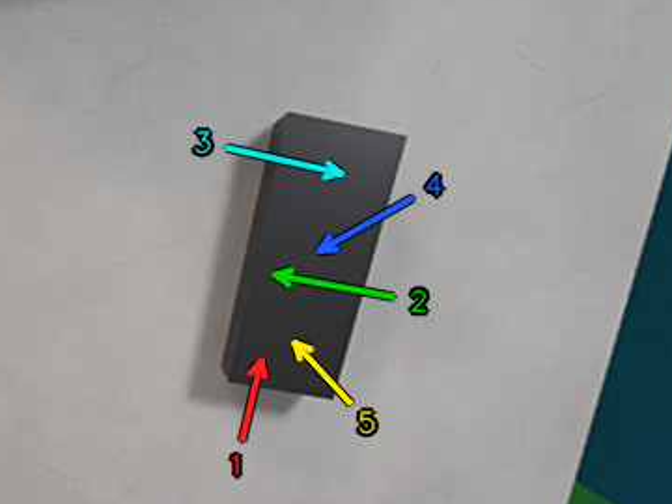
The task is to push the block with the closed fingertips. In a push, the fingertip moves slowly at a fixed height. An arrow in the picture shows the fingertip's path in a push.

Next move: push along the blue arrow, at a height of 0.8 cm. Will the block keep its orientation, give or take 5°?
No.
